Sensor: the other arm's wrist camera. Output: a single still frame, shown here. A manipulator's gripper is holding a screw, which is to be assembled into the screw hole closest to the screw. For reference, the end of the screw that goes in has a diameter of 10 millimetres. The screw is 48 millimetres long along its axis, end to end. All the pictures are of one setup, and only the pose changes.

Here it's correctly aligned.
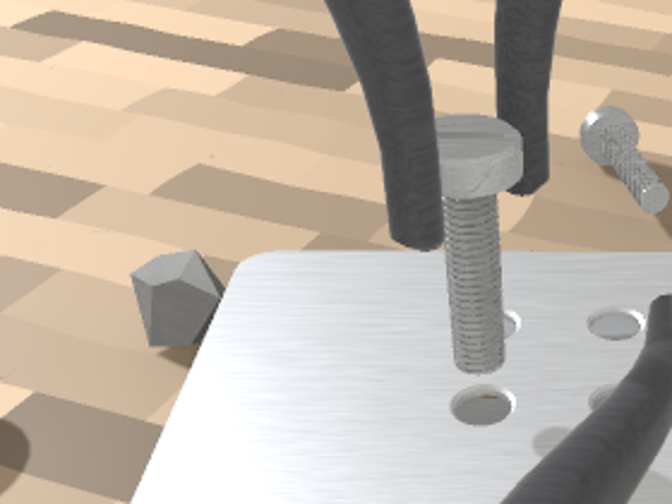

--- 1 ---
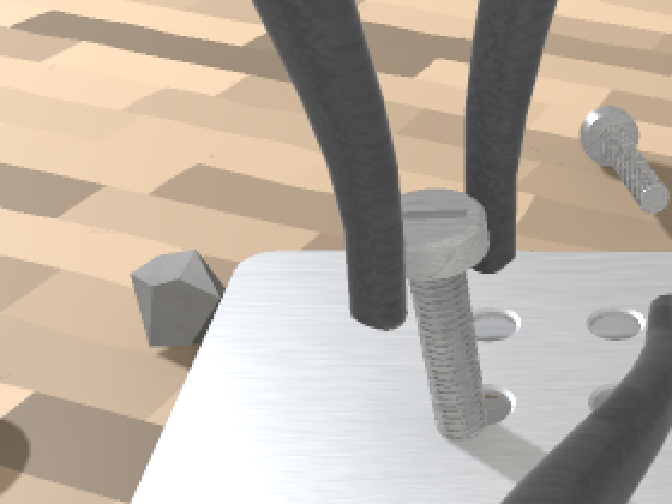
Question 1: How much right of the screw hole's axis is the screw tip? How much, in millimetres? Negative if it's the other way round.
-4.2
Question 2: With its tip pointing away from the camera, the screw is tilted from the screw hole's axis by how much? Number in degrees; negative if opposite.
1.9
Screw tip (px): (462, 423)
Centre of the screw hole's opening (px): (482, 404)
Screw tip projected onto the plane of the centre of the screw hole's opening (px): (462, 426)

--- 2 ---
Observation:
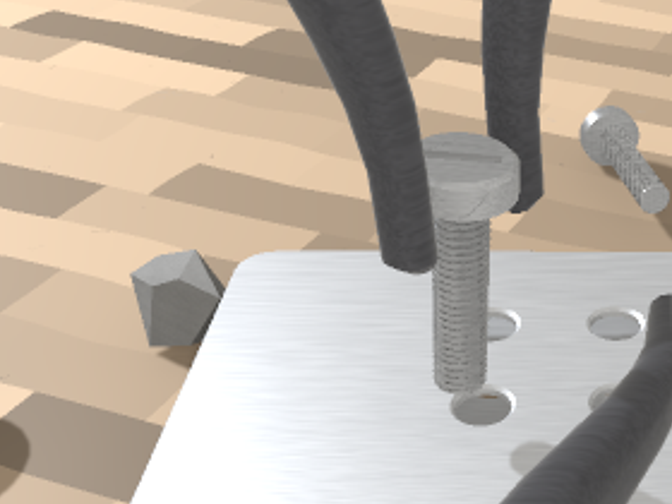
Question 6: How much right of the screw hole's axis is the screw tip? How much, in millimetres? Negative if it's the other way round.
-3.9
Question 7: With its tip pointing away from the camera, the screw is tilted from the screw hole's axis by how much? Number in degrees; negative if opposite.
1.8
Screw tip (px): (460, 379)
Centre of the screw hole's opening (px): (482, 404)
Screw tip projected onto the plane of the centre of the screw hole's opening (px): (463, 420)

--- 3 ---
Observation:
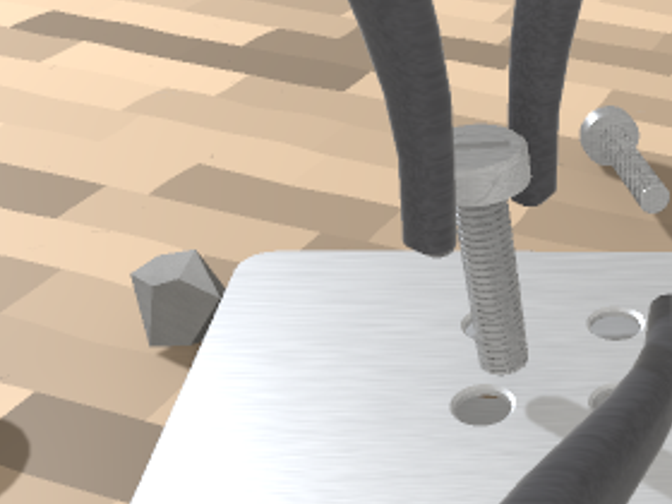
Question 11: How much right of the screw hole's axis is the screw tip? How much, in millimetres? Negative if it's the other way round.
4.7
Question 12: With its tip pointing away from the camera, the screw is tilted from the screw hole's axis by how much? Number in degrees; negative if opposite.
0.2
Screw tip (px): (504, 360)
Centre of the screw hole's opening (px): (482, 404)
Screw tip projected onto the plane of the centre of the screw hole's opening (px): (505, 387)
